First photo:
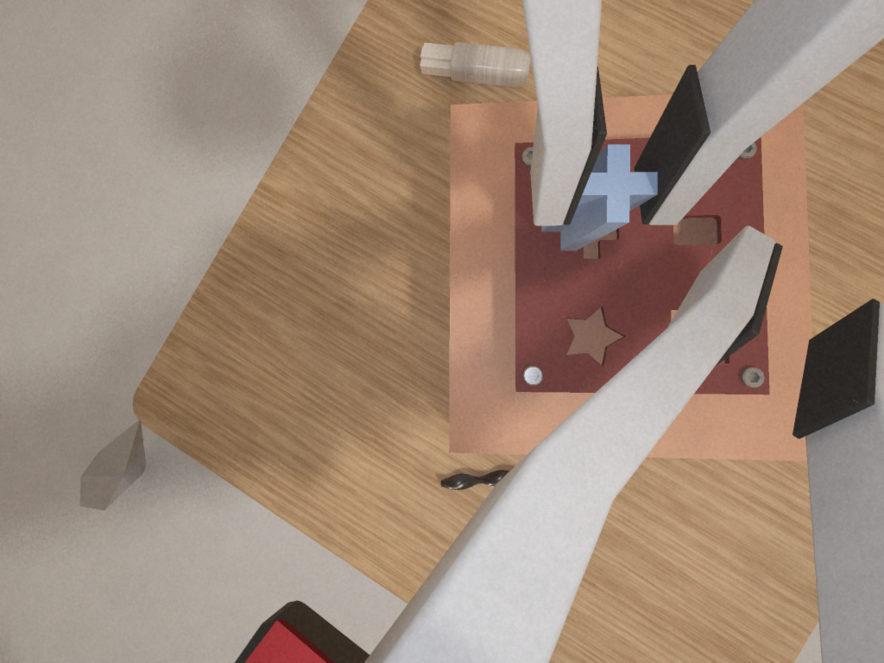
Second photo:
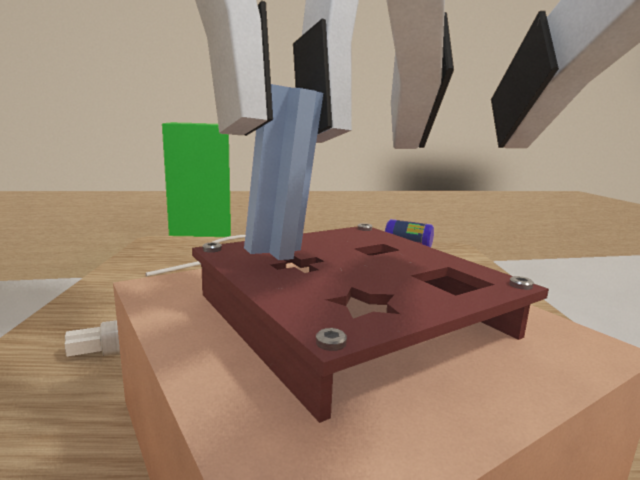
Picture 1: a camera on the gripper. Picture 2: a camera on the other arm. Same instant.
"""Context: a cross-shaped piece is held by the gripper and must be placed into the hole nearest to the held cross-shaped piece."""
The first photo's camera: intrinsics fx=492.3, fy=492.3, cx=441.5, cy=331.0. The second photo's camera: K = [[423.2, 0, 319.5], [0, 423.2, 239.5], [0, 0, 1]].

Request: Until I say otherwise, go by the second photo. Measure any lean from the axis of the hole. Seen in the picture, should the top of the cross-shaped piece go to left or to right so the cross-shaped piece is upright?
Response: left
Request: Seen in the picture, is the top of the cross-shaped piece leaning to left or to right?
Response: right
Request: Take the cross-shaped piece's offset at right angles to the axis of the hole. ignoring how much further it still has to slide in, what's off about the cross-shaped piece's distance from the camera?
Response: it's too close
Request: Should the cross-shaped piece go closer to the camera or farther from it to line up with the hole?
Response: Farther
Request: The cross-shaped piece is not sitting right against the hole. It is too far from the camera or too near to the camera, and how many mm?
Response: Too near to the camera, by 2.7 mm.
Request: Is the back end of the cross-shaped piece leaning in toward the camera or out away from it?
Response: toward
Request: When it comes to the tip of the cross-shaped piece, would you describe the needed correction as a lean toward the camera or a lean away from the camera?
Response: Toward
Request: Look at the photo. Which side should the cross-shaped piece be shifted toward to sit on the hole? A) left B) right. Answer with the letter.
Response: B
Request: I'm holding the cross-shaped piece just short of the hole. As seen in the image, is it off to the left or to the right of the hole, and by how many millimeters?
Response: To the left, 8.0 mm
